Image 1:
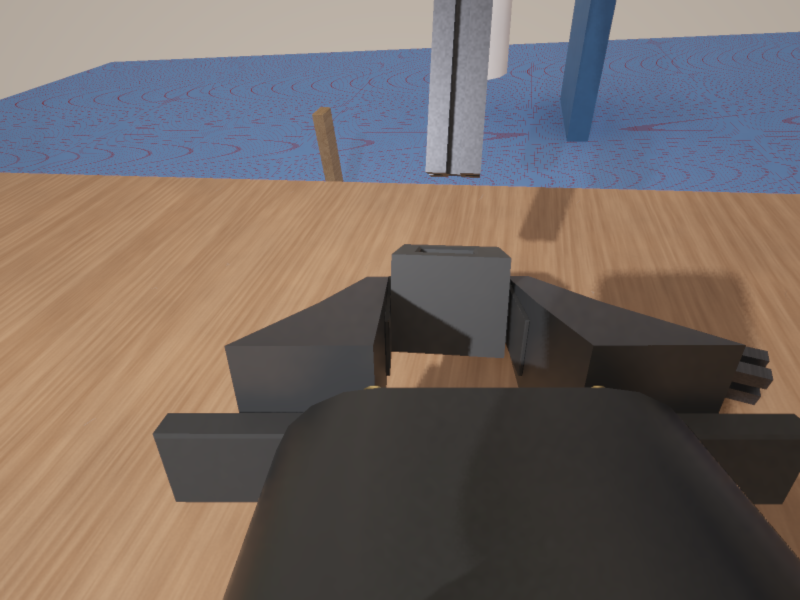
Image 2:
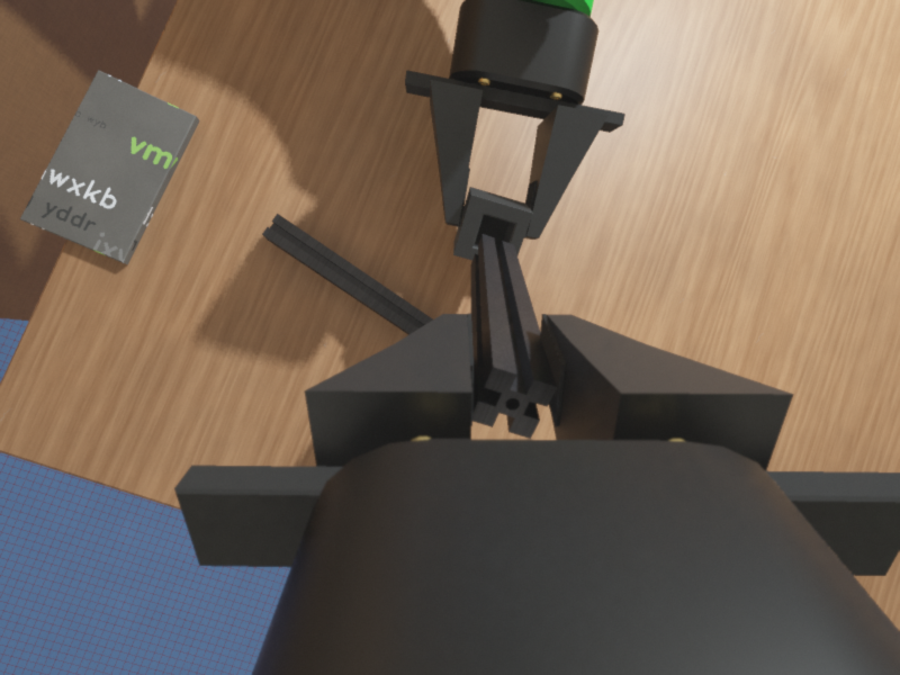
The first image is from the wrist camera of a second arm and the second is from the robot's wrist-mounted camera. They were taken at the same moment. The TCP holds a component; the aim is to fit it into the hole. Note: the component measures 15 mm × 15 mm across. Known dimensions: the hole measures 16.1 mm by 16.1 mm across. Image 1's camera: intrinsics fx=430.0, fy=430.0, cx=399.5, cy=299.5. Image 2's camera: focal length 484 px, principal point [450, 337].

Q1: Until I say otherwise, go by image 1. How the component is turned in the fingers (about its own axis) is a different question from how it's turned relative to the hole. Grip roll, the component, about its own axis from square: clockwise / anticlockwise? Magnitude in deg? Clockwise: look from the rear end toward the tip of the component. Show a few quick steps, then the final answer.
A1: Across its tip, its midline runs from [428, 174] to [480, 175]
Square in the fingers, that would run from [428, 173] to [478, 176]
So it's rolled about 19° clockwise
Final answer: clockwise, 19 degrees
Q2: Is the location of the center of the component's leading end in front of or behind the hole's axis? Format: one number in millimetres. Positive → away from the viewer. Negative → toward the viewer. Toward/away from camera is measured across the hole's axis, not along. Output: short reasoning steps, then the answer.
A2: Image 1: tip at [453, 175], hole at [446, 249]
Image 2: tip at [492, 254], hole at [494, 235]
Let g be the gap along the axis, d the offset away from image 1's camera, and s the offset to the right in image 1
s ≈ 1.1 mm
In image 1 it looks 21.6 mm out along the axis: 1.0 g + 0.1 d = 21.6
In image 2 it looks 7.9 mm out along the axis: 0.24 g + 0.81 d - 0.53 s = 7.9
Solving: g = 21.2 mm, d = 4.2 mm
Final answer: 4.2
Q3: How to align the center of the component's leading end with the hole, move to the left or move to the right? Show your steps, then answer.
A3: Tip at [453, 175], hole at [446, 249]
Gap along the axis ≈ 21.2 mm
Pushed straight in, it lands at [450, 248]
Its miss has a component of 3.7 px to the right
Scale that way ≈ 3.4 px/mm
Offset = 3.7 / 3.4 = 1.1 mm
Final answer: left
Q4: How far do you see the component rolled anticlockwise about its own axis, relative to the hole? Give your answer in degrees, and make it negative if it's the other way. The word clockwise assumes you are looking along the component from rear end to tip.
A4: -3
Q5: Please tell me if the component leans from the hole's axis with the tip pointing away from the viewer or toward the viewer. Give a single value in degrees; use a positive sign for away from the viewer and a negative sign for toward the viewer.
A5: -1
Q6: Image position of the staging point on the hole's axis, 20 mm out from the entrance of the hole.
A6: [449, 178]
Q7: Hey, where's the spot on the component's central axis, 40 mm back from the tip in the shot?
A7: [463, 22]
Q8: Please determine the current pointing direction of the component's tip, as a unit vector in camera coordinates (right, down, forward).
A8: [-0.04, 0.98, 0.20]
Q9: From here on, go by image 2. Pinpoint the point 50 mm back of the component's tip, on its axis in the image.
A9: [497, 294]
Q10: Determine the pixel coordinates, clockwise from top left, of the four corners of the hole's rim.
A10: [483, 214], [515, 224], [504, 255], [473, 246]
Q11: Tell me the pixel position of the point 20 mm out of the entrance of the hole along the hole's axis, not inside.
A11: [497, 245]
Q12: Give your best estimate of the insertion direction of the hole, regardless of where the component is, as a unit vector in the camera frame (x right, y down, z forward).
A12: [0.02, -0.42, 0.91]
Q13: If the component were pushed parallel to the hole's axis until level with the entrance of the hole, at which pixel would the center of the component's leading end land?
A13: [489, 243]
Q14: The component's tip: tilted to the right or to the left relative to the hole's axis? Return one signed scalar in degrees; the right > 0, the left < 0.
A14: 1
